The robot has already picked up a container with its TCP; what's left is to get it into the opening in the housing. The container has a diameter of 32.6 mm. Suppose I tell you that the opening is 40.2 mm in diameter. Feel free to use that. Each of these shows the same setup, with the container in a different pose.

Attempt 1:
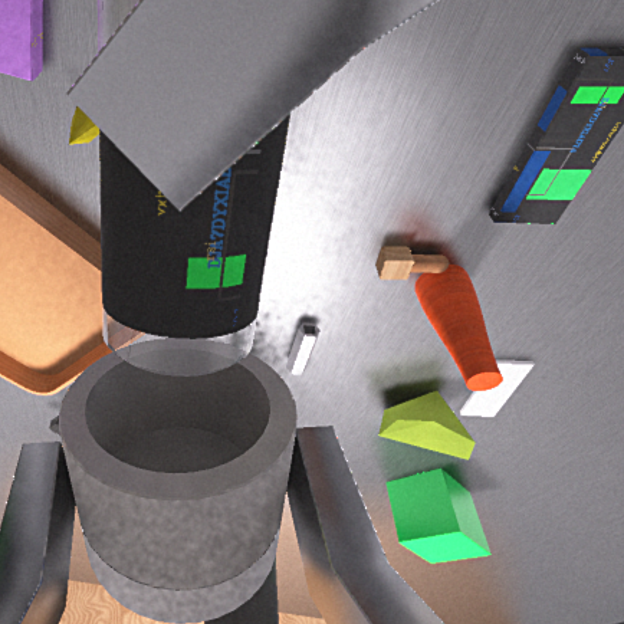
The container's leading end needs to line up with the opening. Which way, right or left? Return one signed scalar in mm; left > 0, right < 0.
0.5

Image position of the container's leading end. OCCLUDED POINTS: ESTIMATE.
[177, 340]

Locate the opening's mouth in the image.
[176, 400]

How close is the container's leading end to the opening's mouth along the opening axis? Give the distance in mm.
10.6 mm

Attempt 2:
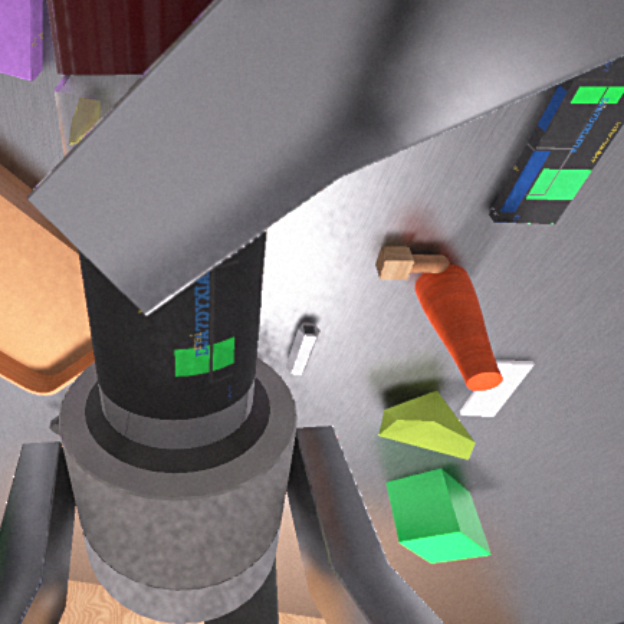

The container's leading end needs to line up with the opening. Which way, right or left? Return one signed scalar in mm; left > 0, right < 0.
0.0

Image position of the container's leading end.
[176, 399]

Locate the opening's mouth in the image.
[176, 400]

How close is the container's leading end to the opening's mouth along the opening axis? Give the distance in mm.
0.2 mm

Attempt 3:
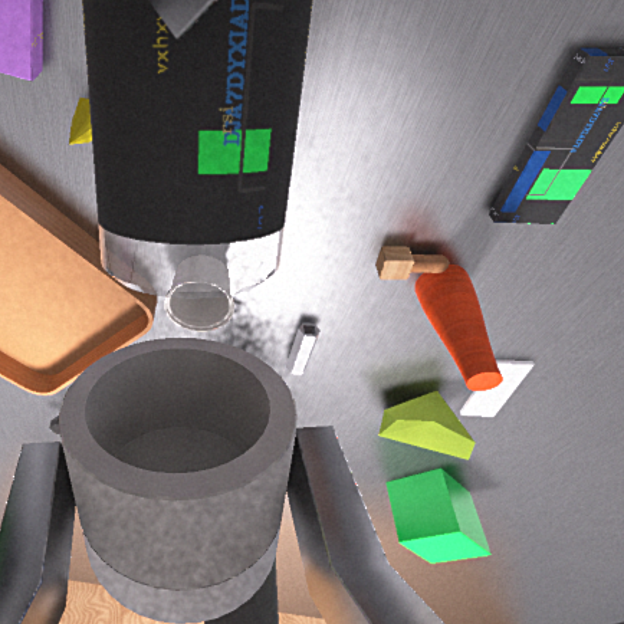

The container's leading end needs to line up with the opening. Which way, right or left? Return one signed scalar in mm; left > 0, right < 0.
3.2

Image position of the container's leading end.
[189, 268]

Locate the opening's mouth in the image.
[176, 400]

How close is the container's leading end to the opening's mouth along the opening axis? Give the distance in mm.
30.4 mm

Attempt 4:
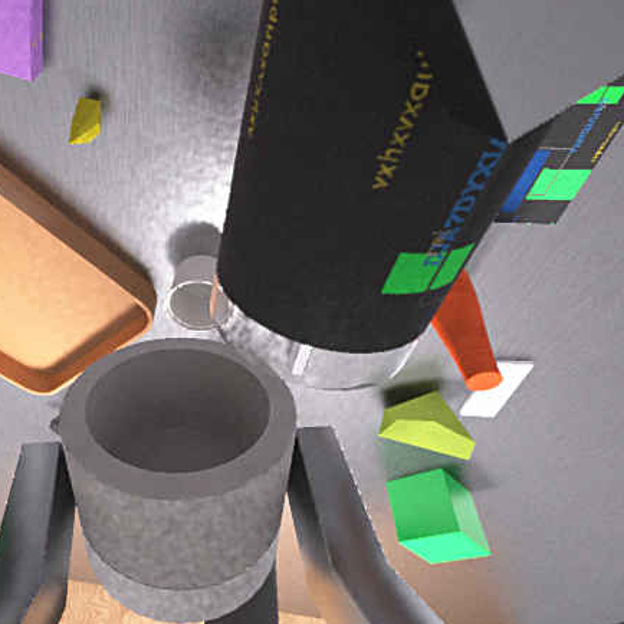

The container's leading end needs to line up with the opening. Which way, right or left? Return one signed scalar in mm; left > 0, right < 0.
23.2

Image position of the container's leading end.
[303, 324]

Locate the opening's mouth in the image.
[176, 400]

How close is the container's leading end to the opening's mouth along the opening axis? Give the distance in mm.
24.8 mm

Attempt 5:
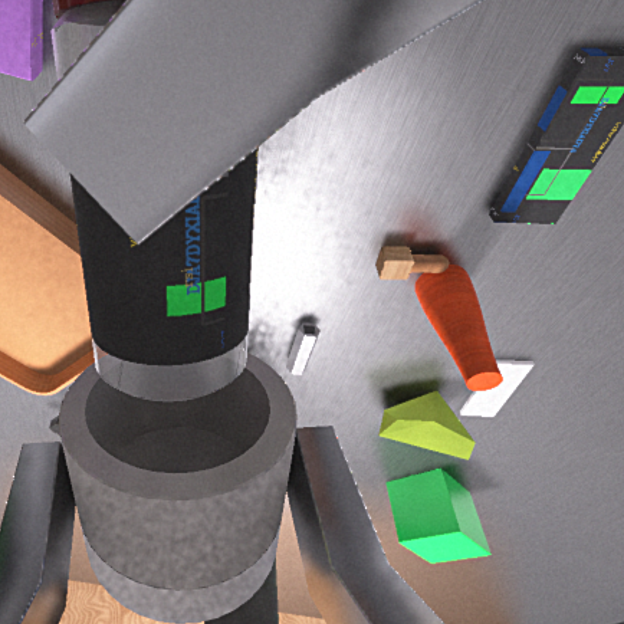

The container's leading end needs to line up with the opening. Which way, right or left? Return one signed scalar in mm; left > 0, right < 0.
-1.0

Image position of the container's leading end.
[170, 362]

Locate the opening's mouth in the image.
[176, 400]

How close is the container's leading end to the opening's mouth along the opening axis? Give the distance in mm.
7.2 mm

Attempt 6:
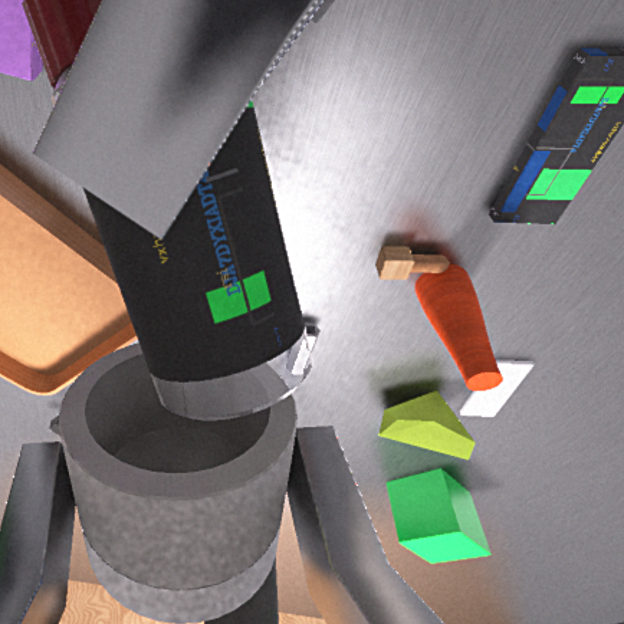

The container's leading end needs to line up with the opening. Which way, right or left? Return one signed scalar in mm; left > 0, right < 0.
12.5

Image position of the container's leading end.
[235, 382]

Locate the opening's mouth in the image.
[176, 400]

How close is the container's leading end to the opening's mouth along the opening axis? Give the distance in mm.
5.2 mm

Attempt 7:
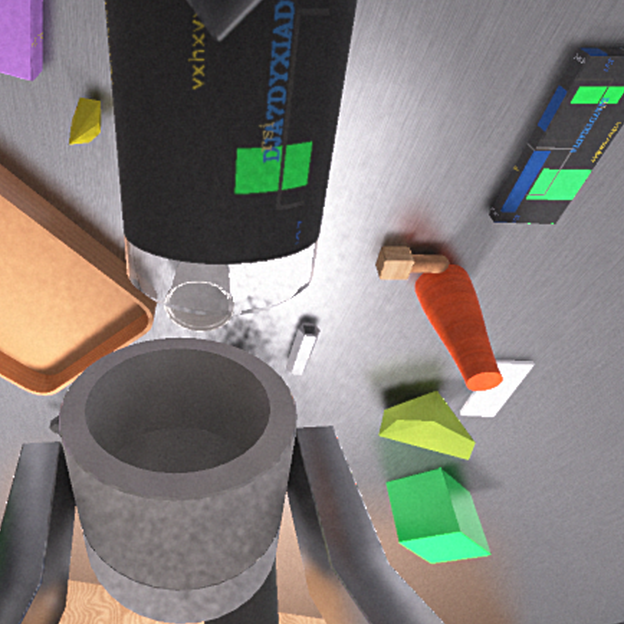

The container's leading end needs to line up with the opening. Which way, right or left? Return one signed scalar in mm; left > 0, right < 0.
8.3

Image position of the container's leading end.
[218, 276]

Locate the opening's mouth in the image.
[176, 400]

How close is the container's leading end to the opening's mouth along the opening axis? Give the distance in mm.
30.1 mm

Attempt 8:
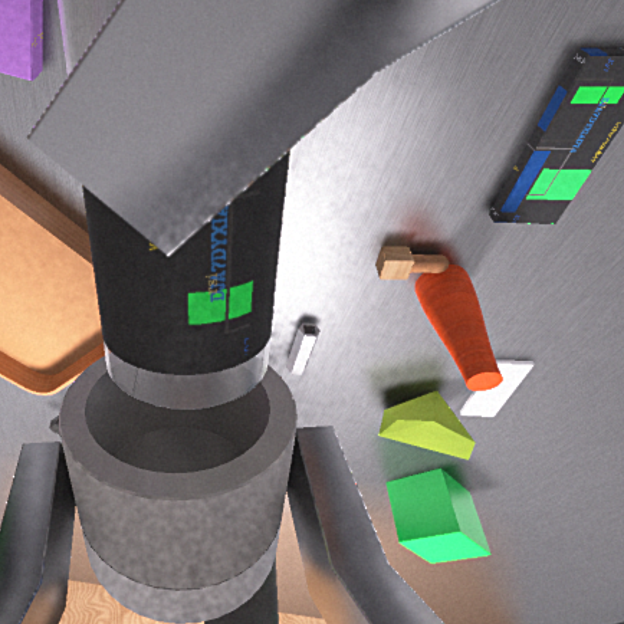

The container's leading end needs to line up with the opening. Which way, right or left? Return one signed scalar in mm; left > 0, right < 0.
2.3

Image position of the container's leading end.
[186, 362]

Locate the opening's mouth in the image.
[176, 400]

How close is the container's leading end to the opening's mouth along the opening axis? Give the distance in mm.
10.4 mm
